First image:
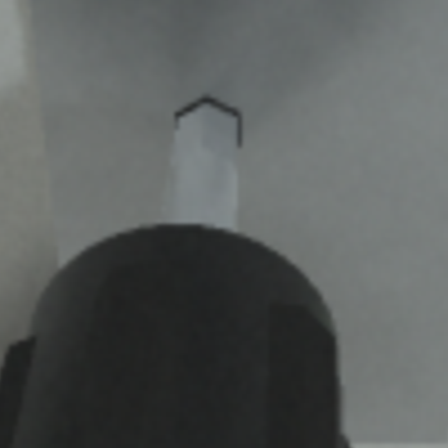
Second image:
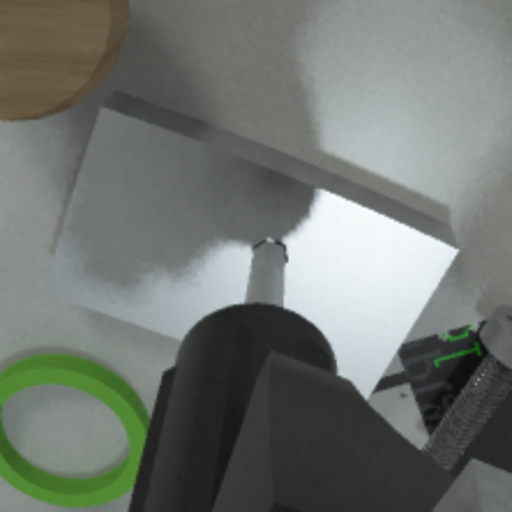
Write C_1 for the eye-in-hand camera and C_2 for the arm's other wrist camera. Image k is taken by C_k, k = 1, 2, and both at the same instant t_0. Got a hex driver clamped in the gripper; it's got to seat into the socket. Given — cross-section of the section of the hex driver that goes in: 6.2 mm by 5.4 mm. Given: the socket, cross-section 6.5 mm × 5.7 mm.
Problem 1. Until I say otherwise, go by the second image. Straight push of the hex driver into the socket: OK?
Yes. It's lined up and straight, so slide it straight in.
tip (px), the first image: (207, 131)
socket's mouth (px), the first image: (208, 129)
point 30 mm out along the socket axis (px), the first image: (188, 302)
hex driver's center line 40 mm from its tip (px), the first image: (180, 377)
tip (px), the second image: (269, 255)
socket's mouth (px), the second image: (270, 254)
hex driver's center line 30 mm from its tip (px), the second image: (259, 343)
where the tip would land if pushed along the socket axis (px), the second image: (269, 254)
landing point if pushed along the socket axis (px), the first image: (208, 130)
